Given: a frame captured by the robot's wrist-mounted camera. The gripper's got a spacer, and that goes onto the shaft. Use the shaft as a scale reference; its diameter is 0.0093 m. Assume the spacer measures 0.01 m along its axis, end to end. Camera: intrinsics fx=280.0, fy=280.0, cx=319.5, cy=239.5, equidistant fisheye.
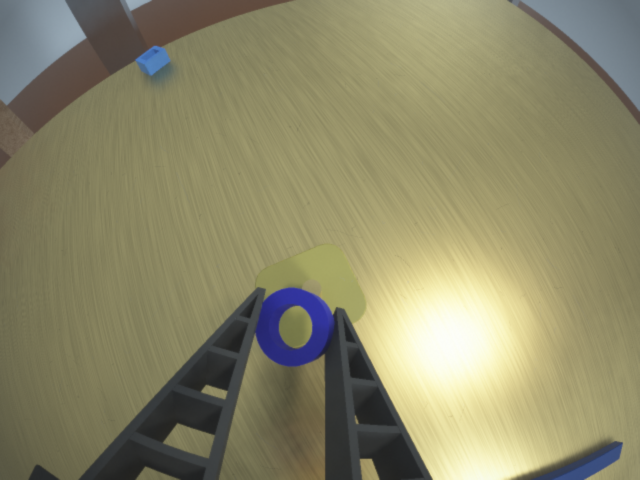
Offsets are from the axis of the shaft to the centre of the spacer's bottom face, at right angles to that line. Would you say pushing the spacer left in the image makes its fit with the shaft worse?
Yes
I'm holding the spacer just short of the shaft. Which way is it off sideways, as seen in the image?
Left.
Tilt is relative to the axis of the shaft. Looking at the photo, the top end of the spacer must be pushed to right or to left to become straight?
right
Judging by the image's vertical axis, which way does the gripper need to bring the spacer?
Up
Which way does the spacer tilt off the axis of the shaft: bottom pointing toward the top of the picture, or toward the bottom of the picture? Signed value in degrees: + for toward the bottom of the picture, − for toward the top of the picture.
-2
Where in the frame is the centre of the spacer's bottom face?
(298, 327)
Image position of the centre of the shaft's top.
(311, 288)
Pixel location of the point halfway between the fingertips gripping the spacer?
(296, 313)
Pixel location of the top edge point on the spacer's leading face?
(298, 290)
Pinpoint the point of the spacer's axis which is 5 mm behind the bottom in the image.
(294, 327)
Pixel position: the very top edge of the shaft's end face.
(311, 279)
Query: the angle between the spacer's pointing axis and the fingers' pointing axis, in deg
44
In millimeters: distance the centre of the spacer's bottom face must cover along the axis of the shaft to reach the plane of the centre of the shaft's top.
Hard to tell from nearly end-on: about 0 to 13 mm. A side view would help.
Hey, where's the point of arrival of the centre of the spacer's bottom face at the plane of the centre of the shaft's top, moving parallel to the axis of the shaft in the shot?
(301, 328)
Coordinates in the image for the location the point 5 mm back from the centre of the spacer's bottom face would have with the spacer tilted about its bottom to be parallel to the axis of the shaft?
(297, 326)
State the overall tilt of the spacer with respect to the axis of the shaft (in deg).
15
